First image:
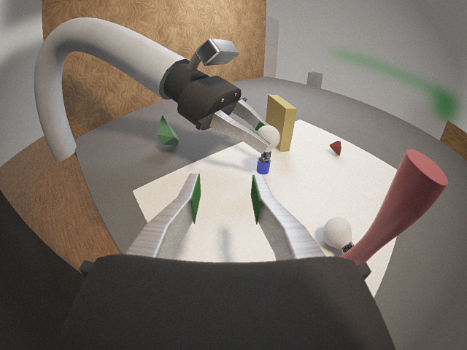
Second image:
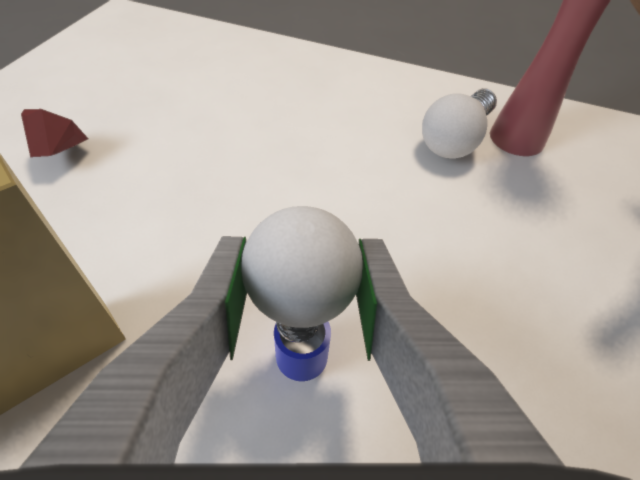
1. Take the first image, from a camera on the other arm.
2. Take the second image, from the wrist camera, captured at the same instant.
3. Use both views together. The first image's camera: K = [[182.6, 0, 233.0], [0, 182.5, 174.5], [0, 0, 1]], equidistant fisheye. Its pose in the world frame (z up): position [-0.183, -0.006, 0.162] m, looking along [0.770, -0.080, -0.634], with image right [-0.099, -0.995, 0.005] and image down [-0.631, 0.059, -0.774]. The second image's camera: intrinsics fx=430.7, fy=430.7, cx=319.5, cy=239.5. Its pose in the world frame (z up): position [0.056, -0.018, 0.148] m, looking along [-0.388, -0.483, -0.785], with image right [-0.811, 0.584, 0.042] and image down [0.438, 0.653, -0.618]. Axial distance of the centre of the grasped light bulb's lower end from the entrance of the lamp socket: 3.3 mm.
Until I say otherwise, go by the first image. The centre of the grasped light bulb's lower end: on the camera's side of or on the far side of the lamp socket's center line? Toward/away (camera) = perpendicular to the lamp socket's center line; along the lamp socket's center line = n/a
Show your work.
The first image: leading end at (265, 157), lamp socket at (264, 159)
The second image: leading end at (297, 323), lamp socket at (302, 331)
Let g be the gap along the axis, d the offset away from the first image's camera, and s the offset to the right in the first image
s ≈ 1.7 mm
In the first image it looks 3.3 mm out along the axis: 0.83 g + 0.56 d = 3.3
In the second image it looks -1.6 mm across the axis (right is positive): -0.95 d - 0.3 s = -1.6
Solving: g = 3.2 mm, d = 1.1 mm
Final answer: Far side

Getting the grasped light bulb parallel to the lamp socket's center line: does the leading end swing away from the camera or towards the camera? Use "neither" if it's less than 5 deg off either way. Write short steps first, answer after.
If it were straight, the grasped light bulb would be seen about 57° from end-on
It's seen about 55° from end-on
Its top leans 57 - 55 = 2° towards the camera, so its leading end points away from the camera
Final answer: neither
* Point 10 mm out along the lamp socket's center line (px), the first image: (264, 153)
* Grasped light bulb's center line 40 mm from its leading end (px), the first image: (268, 132)
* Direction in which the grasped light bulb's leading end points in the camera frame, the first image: [0.01, 0.75, 0.66]
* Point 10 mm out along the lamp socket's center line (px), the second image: (302, 317)
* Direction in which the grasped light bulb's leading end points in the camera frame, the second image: [-0.08, 0.62, 0.78]
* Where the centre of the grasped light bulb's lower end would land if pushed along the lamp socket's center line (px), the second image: (297, 328)
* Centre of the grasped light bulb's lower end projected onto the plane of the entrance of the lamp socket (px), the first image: (265, 159)

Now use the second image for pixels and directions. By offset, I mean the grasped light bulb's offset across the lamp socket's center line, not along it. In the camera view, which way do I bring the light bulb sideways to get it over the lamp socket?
To the right
